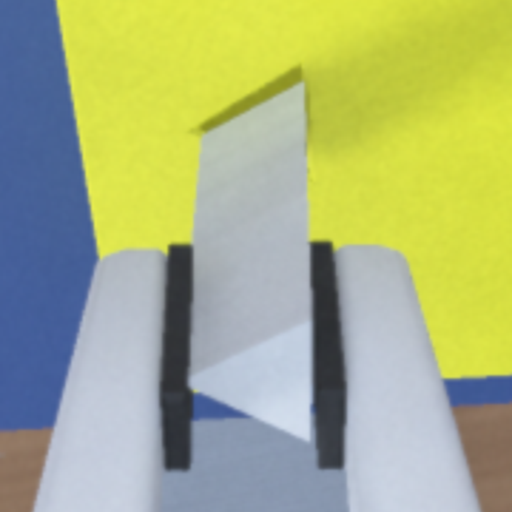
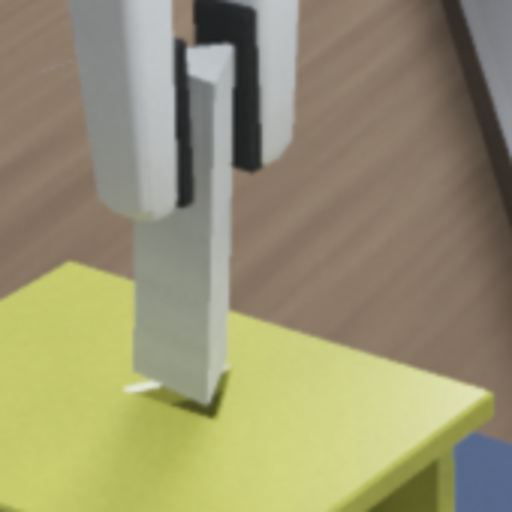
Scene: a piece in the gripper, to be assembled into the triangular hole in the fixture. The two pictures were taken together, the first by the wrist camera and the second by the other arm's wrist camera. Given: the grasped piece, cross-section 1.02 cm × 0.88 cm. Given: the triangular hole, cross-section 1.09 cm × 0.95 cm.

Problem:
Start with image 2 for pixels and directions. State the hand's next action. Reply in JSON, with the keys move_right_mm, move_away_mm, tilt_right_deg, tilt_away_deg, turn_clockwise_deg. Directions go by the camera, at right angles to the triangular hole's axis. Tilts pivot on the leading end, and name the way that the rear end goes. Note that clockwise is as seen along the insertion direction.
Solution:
{"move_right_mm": 0.1, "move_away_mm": -0.1, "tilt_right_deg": -4, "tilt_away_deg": 1, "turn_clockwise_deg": -3}
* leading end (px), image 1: [269, 135]
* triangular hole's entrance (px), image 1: [269, 125]
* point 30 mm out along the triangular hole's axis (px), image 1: [277, 346]
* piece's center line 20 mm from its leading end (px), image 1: [267, 260]
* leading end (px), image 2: [189, 378]
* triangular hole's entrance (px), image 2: [190, 390]
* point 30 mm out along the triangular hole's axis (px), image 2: [175, 118]
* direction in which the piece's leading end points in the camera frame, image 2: [-0.03, 0.87, 0.50]
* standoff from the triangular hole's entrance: 1.3 mm
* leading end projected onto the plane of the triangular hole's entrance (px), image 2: [189, 390]
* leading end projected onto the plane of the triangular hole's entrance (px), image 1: [269, 127]
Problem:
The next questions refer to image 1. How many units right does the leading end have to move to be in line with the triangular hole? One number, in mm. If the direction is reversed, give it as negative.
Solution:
0.0
